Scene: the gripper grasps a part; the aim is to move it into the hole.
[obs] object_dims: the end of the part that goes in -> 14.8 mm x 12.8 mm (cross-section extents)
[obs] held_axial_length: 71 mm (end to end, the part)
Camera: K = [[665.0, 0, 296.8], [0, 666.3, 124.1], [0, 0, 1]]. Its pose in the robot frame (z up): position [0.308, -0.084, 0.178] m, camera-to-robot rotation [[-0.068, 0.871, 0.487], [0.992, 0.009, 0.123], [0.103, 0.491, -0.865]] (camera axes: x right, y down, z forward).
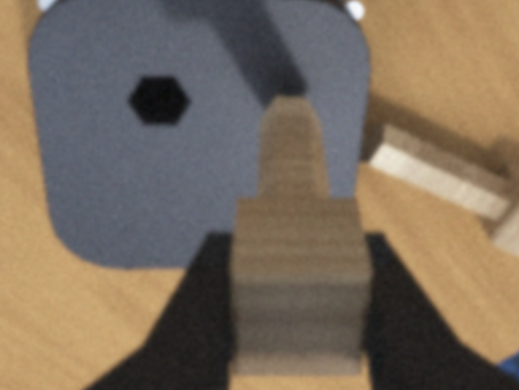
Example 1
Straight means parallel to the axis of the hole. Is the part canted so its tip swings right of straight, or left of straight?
Right

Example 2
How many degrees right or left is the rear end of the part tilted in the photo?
4° left.

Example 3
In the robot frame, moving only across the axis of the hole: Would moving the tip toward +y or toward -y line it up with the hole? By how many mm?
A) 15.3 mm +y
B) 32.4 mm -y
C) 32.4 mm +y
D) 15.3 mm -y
B

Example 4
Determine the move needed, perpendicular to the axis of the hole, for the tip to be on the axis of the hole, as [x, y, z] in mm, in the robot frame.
[-0.3, -32.4, 0.0]

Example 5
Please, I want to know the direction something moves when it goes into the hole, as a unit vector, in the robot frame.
[0.00, 0.00, -1.00]

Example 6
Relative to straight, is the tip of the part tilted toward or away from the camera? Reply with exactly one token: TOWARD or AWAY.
AWAY

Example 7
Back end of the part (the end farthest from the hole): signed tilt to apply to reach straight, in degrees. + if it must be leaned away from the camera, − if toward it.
2°

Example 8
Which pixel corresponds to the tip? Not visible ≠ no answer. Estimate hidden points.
[290, 120]

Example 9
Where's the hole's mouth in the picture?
[159, 101]

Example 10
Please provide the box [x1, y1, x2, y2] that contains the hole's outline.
[129, 77, 189, 125]

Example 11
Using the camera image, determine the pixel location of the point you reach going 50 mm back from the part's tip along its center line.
[295, 246]

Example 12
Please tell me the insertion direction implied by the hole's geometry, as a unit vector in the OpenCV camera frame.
[-0.10, -0.49, 0.86]

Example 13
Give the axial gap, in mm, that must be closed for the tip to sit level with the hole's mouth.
8.4 mm

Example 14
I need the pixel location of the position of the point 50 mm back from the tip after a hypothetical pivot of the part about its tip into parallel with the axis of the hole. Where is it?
[316, 254]

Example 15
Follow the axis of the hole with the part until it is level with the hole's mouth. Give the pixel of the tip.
[287, 104]

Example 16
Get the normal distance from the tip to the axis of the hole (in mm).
32.4 mm
